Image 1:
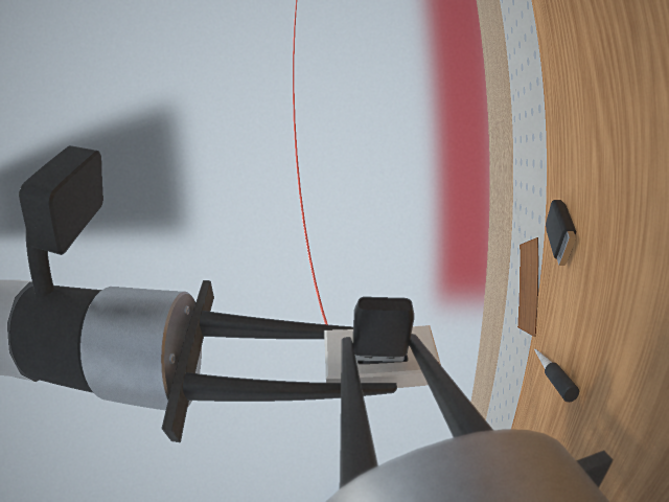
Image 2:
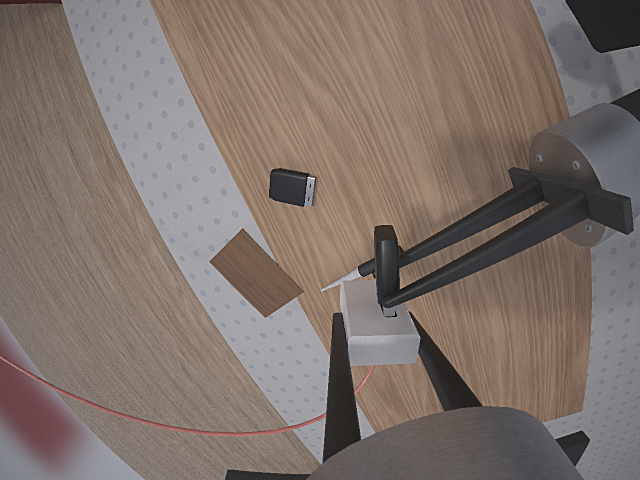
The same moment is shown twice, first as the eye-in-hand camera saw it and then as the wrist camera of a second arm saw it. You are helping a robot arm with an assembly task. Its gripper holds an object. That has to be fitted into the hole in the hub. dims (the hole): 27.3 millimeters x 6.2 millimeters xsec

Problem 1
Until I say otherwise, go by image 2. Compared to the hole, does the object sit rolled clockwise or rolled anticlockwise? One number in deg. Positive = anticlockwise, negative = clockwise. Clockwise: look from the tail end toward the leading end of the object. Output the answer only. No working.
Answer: -6
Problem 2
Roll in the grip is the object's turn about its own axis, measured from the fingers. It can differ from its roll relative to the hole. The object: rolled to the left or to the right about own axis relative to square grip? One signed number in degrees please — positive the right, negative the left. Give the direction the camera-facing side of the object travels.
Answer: -6
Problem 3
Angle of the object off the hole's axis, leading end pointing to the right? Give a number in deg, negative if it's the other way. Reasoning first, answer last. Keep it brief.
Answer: Leading end at (387, 303)
30 mm back along its center line: (385, 249)
If it were straight, that would be at (392, 249)
The difference has a component of 6.0 px to the left
At about 2.04 px/mm, that's 6.0 / 2.04 = 2.9 mm
Its tail end leans asin(2.9 / 30) = 6° that way, so its leading end points to the right
Answer: 6
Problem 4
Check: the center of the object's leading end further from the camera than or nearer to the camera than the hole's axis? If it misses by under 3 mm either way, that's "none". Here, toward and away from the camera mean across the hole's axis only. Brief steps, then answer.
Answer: Image 2: leading end at (387, 303), hole at (386, 303)
Image 1: leading end at (378, 357), hole at (382, 358)
Let g be the gap along the axis, d the offset away from image 2's camera, and s the offset to the right in image 2
s ≈ 0.7 mm
In image 2 it looks 0.2 mm out along the axis: 0.88 g + 0.47 d = 0.2
In image 1 it looks -2.2 mm across the axis (right is positive): 1.0 d + 0.06 s = -2.2
Solving: g = 1.4 mm, d = -2.2 mm
Answer: none
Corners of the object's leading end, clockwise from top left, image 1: (354, 352), (402, 353), (403, 361), (353, 360)
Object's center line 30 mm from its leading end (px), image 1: (383, 317)
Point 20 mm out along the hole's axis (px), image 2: (389, 269)
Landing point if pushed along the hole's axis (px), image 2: (387, 306)
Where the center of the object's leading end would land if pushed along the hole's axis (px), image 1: (378, 358)
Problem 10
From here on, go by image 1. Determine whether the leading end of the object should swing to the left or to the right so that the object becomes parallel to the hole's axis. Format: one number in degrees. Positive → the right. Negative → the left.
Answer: -1
